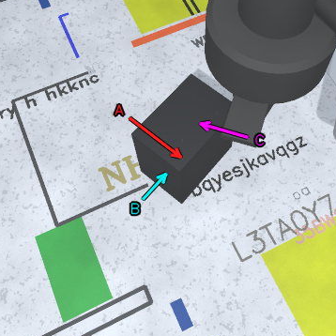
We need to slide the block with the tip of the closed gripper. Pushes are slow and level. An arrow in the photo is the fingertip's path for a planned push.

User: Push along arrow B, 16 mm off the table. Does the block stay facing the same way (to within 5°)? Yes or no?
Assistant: Yes
